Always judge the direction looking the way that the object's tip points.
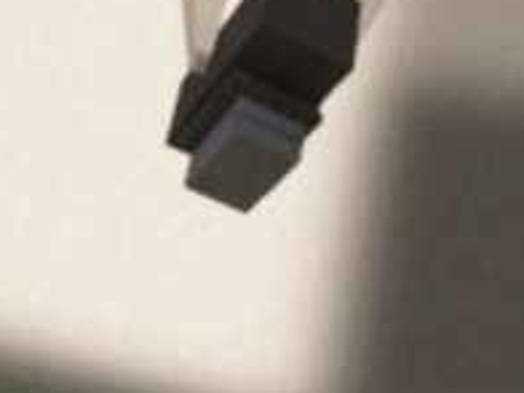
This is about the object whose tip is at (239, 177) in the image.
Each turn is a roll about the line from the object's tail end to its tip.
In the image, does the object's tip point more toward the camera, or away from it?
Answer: toward
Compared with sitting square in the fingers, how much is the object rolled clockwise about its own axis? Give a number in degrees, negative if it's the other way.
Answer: -11
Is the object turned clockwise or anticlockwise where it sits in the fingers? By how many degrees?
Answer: anticlockwise, 11°
